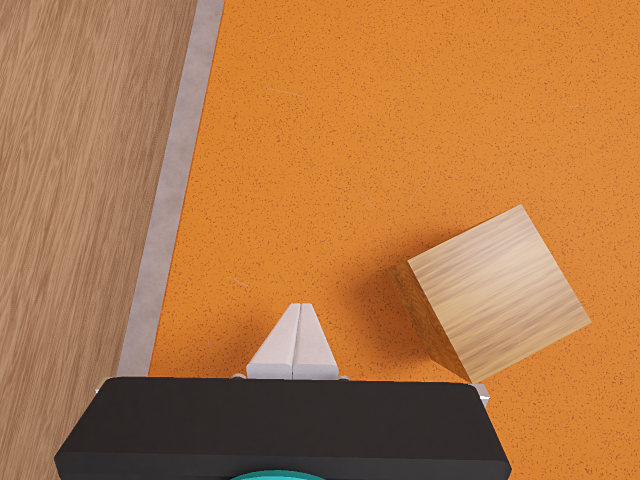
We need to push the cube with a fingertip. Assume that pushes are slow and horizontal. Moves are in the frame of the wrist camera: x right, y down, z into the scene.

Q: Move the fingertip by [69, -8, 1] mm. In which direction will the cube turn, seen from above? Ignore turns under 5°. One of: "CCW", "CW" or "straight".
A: straight

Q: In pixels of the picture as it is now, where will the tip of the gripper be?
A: [447, 295]

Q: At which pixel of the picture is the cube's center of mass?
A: [470, 291]

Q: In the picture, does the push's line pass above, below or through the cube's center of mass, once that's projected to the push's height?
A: Through it

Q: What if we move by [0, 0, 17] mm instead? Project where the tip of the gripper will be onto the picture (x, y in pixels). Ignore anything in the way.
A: [303, 306]

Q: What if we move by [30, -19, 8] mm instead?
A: [363, 272]

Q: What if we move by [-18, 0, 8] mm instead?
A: [266, 310]

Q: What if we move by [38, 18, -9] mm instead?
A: [385, 357]

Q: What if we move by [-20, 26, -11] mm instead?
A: [254, 379]

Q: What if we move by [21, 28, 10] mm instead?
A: [343, 365]
